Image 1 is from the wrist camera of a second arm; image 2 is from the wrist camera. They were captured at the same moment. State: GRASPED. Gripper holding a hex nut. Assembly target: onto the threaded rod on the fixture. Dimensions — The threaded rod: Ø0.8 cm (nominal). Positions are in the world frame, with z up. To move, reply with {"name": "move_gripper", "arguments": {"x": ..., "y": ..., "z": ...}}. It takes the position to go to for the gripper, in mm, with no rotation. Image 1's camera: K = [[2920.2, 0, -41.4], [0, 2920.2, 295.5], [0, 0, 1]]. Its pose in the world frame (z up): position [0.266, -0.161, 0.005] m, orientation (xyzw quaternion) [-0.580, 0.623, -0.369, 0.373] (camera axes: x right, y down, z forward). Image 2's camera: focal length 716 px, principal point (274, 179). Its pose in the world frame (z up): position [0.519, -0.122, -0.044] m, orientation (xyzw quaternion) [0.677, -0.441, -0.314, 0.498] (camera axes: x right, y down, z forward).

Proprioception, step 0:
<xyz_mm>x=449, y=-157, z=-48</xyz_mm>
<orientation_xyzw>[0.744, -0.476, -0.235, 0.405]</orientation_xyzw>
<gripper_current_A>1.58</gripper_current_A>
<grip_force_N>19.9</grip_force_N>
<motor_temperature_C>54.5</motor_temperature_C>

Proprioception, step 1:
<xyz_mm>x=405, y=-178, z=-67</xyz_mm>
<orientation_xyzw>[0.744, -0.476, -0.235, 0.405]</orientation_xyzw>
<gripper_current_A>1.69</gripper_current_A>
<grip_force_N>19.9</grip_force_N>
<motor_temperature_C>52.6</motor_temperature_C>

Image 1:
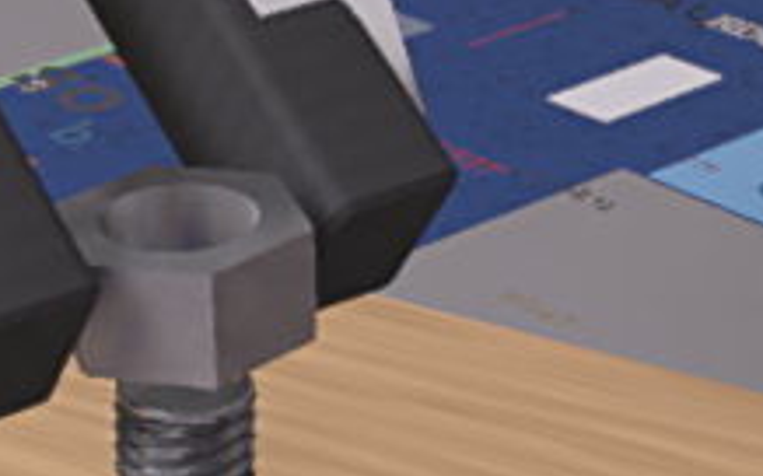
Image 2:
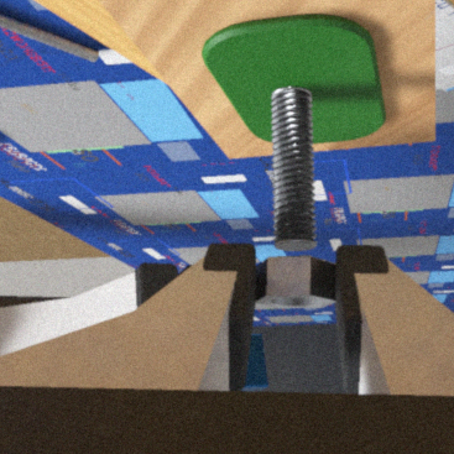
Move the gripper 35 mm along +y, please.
{"name": "move_gripper", "arguments": {"x": 405, "y": -143, "z": -67}}

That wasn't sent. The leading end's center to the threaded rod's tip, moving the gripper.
{"name": "move_gripper", "arguments": {"x": 405, "y": -178, "z": -70}}

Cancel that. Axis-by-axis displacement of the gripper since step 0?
x=-44, y=-21, z=-19
